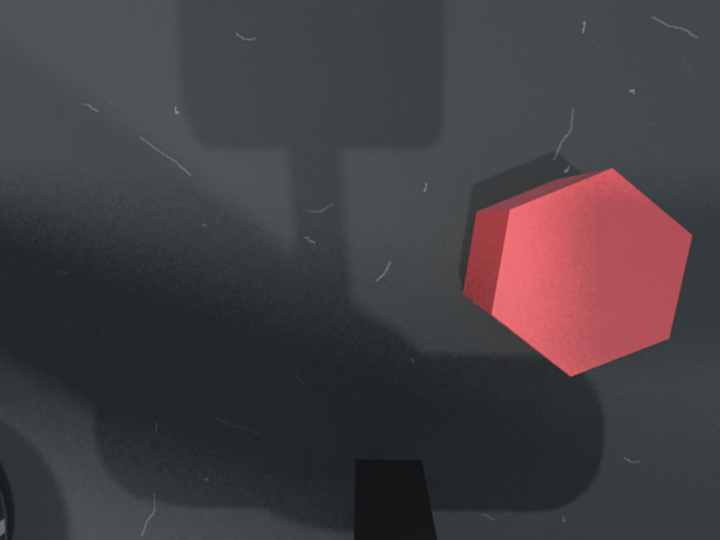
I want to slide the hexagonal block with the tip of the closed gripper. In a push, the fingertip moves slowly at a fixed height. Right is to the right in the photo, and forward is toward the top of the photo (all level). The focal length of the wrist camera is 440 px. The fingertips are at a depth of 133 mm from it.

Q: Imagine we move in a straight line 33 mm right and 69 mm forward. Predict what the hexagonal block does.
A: It slides, and turns clockwise by about 35° (seen from above).

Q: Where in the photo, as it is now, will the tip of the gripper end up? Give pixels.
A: (505, 246)

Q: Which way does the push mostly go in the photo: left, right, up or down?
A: up

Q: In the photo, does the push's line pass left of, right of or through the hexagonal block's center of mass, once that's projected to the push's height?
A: Left of it

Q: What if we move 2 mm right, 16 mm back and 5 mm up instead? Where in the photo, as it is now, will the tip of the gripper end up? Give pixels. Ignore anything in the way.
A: (396, 536)
